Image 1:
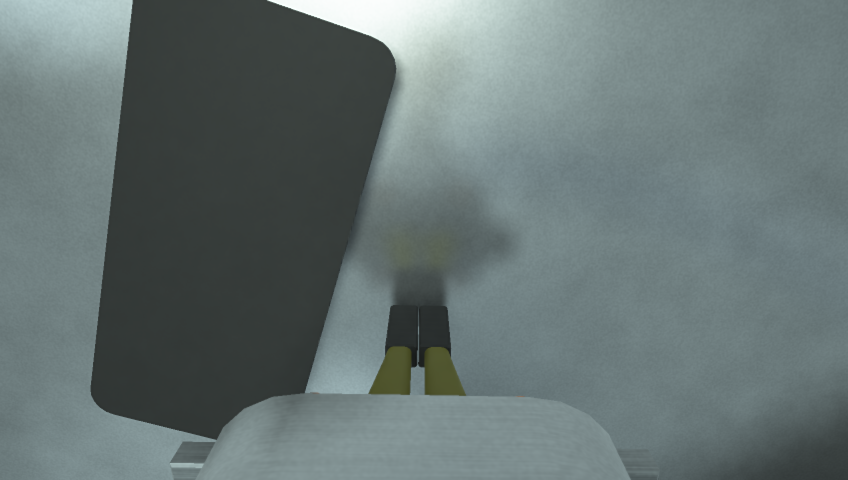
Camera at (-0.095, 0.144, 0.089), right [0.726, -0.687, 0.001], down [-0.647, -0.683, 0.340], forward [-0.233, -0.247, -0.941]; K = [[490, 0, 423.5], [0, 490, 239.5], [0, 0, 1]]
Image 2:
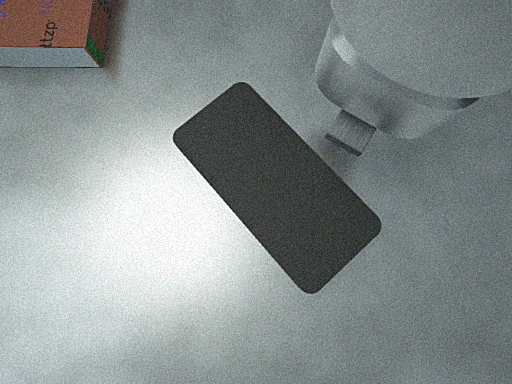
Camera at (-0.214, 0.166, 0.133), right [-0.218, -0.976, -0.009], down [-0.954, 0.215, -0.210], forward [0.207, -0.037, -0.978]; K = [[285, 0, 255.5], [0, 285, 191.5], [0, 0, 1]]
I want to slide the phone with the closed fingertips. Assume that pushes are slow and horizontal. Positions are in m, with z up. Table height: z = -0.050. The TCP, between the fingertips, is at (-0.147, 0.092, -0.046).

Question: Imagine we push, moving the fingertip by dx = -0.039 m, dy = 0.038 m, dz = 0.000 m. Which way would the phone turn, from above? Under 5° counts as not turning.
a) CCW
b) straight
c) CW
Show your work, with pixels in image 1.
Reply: The push goes from (418, 315) to (244, 313).
In image 1, it goes mostly left.
The center of mass is at (230, 246).
The push's line passes below the center of mass.
Pushing left, below the center of mass, turns it clockwise.
Answer: c
